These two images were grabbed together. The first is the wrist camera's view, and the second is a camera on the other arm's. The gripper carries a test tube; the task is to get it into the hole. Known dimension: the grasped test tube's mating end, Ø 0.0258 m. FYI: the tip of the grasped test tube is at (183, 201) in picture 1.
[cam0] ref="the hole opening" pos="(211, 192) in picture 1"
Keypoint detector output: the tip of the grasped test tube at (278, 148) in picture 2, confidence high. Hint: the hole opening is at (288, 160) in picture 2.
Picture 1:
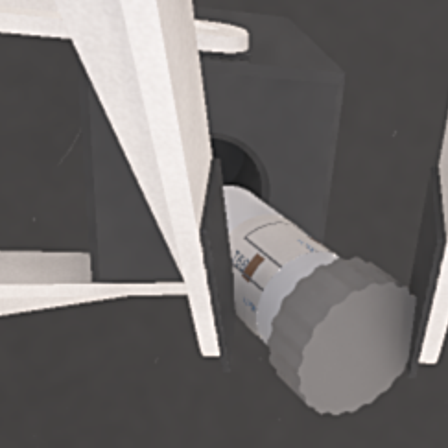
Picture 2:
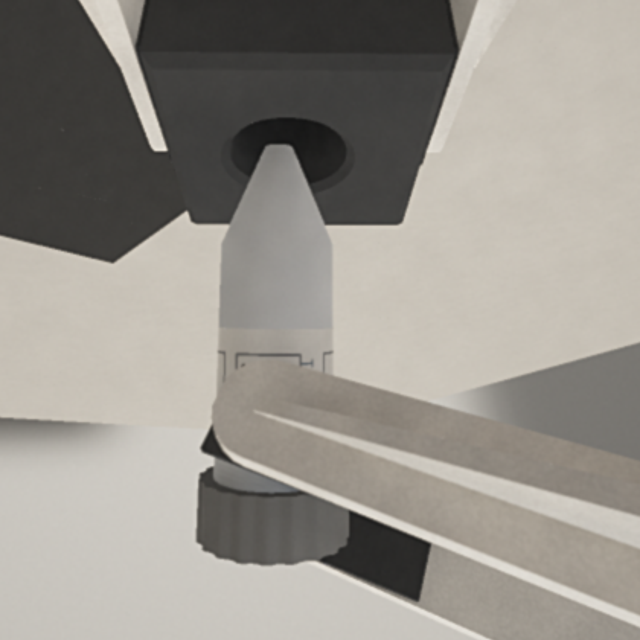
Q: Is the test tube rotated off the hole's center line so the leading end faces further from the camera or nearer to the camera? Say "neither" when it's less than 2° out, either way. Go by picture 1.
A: Nearer

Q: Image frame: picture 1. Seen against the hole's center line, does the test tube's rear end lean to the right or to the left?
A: Right

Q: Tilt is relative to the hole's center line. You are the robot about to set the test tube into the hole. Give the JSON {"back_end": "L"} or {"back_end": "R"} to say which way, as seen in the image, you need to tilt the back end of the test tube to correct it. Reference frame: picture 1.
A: {"back_end": "L"}
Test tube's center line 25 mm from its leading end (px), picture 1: (226, 236)
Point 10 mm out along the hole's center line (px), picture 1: (215, 206)
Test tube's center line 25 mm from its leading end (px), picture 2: (277, 252)
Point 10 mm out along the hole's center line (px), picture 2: (287, 194)
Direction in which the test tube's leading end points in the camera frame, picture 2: [0.01, -0.98, 0.19]
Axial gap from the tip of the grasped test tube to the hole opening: 2.2 mm
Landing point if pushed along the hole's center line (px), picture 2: (279, 140)
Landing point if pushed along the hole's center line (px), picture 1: (183, 198)

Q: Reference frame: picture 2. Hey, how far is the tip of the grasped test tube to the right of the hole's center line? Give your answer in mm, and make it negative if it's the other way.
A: -2.3

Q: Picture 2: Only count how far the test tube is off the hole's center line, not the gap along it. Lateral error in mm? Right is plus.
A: -2.3 mm
